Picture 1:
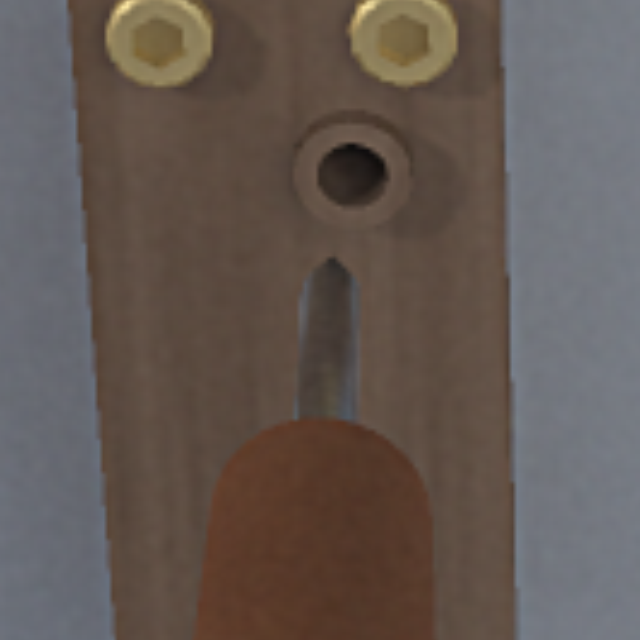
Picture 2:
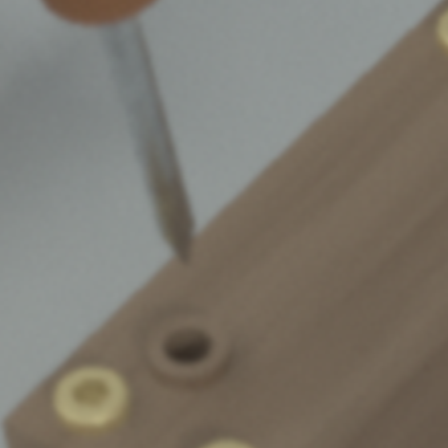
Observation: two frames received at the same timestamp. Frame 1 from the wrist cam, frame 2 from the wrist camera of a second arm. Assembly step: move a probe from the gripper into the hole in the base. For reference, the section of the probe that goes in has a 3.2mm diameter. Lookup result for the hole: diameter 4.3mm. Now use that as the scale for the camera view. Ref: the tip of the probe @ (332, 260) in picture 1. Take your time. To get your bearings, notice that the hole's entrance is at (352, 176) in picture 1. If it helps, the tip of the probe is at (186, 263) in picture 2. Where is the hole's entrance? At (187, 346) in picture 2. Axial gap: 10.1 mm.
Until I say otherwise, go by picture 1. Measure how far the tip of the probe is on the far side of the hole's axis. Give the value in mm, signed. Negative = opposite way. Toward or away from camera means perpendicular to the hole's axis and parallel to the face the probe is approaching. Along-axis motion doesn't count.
0
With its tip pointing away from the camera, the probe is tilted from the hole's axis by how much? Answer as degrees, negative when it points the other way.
7
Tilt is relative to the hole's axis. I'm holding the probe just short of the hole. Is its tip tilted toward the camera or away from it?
Away from the camera.
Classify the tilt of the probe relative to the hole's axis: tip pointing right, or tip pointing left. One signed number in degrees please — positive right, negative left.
-1
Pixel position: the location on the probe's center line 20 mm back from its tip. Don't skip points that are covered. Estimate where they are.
(325, 405)
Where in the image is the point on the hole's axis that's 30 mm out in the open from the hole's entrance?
(324, 443)
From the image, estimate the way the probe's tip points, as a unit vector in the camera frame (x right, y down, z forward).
[0.08, -0.21, 0.97]
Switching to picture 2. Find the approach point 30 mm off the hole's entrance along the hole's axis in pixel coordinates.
(158, 79)
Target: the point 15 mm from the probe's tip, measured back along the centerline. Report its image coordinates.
(151, 139)
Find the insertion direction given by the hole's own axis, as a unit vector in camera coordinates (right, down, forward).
[0.04, 0.59, 0.81]
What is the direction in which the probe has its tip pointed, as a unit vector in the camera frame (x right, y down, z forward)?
[0.14, 0.52, 0.84]
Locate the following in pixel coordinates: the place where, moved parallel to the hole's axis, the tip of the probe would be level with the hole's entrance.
(195, 347)
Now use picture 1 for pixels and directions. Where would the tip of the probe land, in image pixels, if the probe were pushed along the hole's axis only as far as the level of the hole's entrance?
(341, 180)
